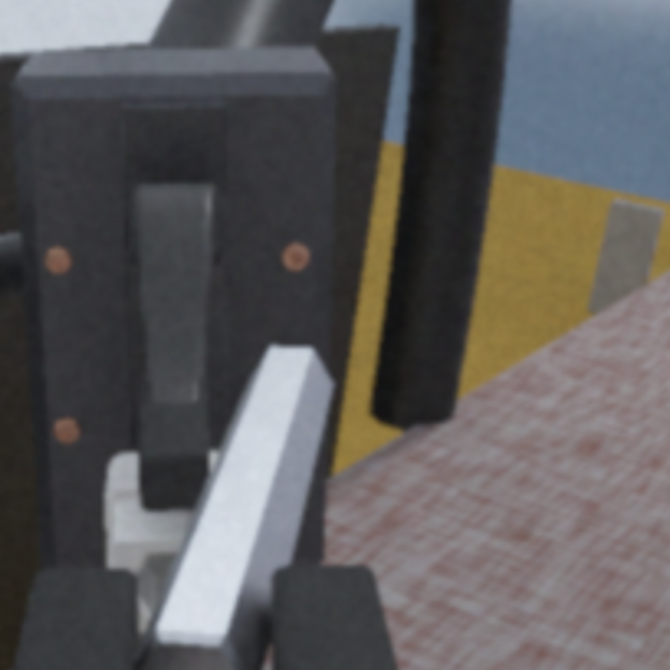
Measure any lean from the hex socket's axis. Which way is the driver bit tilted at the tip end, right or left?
Right

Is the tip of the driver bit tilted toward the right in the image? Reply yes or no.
yes

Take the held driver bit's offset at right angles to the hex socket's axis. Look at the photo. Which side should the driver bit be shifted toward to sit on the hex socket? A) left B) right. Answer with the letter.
A

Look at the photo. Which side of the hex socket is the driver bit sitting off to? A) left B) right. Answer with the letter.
B

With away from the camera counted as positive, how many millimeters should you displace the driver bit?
30.1 mm

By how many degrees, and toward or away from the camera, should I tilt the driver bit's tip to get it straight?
3 degrees, toward the camera.

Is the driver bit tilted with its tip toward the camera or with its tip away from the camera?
It's tilted 3° with its tip away from the camera.
